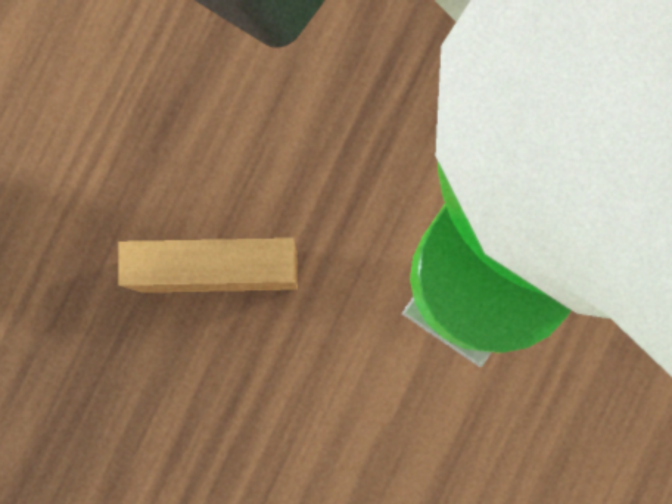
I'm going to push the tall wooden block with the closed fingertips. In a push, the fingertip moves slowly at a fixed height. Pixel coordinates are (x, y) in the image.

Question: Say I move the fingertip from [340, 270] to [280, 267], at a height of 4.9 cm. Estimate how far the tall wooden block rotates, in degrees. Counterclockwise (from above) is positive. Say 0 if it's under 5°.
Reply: 0
